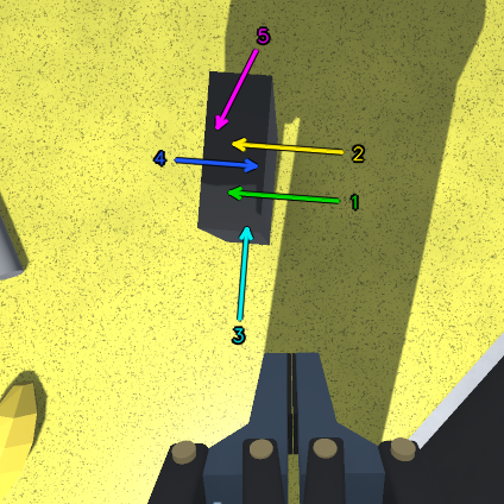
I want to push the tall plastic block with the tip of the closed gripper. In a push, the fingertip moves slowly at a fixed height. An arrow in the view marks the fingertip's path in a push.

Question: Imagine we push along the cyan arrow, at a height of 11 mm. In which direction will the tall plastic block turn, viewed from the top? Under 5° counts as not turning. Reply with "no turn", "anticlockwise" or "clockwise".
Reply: no turn
